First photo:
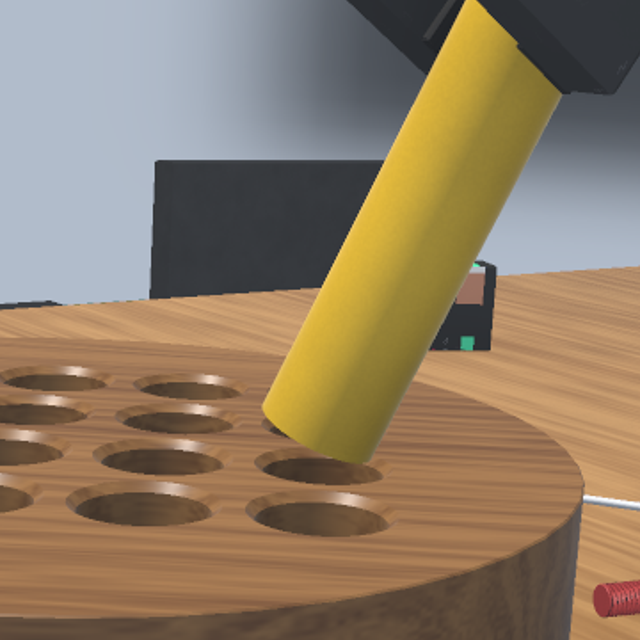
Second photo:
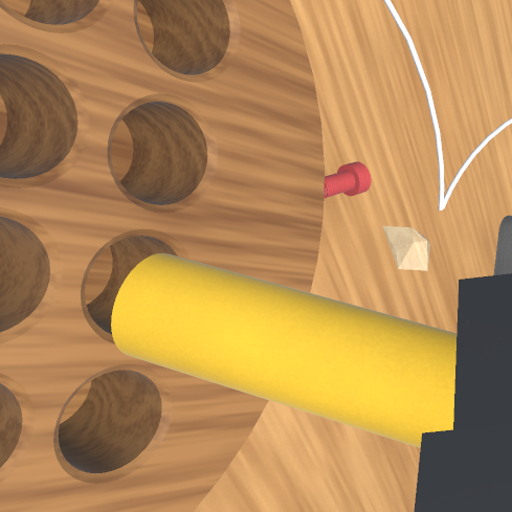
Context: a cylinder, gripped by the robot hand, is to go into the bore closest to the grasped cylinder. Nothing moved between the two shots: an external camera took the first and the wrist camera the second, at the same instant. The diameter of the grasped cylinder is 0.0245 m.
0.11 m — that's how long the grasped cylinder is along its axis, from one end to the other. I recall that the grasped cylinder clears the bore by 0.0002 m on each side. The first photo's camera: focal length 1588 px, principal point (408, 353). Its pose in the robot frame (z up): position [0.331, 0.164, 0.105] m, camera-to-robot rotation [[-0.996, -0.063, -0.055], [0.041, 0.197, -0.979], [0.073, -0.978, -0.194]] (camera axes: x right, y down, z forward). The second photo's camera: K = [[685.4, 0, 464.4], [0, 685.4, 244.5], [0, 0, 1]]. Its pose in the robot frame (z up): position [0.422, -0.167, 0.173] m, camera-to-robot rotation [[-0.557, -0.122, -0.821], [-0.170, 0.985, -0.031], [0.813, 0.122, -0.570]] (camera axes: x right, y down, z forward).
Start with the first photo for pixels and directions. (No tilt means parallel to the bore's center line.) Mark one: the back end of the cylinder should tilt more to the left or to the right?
left

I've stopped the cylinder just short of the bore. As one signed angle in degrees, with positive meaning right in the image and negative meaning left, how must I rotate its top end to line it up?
-22°

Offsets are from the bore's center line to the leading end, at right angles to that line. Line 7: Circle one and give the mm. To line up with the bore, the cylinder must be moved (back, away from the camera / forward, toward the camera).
Back, away from the camera, 2.8 mm

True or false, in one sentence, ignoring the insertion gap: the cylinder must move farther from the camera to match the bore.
True, it must move farther from the camera.

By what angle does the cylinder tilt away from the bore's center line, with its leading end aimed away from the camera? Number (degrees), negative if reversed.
5

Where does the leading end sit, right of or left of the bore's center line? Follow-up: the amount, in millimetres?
left, 1.7 mm
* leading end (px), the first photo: (317, 431)
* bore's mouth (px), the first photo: (323, 465)
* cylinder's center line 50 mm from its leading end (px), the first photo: (429, 211)
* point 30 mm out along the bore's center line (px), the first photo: (333, 321)
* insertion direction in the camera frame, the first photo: [-0.07, 0.98, 0.19]
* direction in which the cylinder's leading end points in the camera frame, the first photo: [-0.45, 0.86, 0.23]
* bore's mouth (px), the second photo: (141, 288)
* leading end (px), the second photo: (151, 304)
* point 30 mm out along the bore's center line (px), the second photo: (218, 310)
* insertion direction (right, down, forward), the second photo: [-0.81, -0.12, 0.57]
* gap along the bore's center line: 7.8 mm
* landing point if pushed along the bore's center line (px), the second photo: (132, 299)
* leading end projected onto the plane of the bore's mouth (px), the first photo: (314, 468)

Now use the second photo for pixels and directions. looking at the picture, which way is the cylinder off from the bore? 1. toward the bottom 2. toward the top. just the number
1

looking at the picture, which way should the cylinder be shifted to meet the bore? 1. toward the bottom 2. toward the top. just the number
2
